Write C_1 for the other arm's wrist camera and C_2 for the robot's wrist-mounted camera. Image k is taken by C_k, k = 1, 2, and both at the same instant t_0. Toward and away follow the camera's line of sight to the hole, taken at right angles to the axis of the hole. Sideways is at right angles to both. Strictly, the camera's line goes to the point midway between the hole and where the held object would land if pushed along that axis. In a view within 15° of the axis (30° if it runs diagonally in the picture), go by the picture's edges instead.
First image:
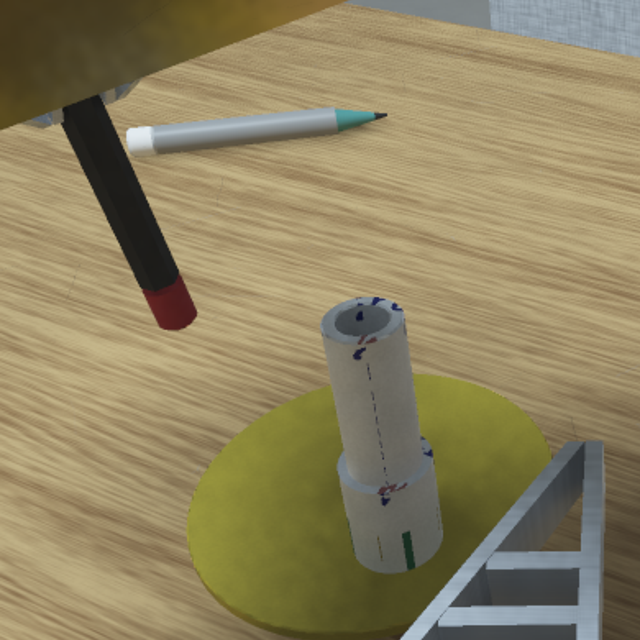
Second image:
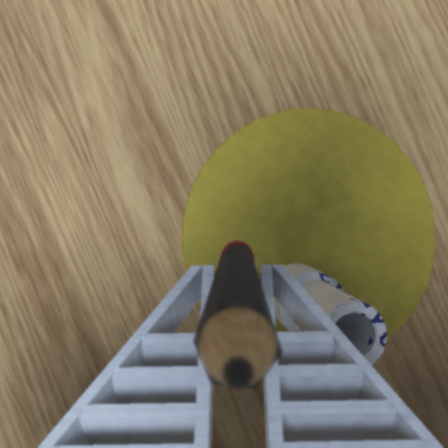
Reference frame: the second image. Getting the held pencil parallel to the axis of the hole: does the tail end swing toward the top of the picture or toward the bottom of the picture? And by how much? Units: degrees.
Down, 1.0 deg
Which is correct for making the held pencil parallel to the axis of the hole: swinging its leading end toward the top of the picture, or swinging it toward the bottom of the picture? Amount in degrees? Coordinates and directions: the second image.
Up, 1.0 deg
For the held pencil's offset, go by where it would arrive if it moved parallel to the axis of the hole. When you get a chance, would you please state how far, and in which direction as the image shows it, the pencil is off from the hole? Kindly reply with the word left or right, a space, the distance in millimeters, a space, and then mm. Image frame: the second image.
left 27.2 mm
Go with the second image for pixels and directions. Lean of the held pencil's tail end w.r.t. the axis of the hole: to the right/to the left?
Left
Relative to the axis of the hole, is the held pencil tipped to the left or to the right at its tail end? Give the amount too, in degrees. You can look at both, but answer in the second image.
Left, 7.0 deg
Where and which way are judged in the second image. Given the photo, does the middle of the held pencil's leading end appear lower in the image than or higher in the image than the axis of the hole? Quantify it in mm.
Higher, 18.7 mm
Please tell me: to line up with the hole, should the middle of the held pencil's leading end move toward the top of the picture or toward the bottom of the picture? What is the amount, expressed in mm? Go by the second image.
Down, 18.7 mm
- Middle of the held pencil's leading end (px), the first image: (179, 322)
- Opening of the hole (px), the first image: (362, 318)
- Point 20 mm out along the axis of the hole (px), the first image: (347, 229)
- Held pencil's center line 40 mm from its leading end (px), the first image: (92, 135)
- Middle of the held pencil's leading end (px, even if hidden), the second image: (237, 256)
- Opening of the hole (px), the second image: (354, 336)
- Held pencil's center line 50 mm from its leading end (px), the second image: (237, 284)
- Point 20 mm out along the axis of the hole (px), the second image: (385, 358)
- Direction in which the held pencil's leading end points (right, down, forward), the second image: [-0.02, 0.06, 1.00]
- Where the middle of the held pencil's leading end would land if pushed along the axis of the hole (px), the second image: (236, 255)
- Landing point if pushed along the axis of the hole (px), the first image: (182, 331)
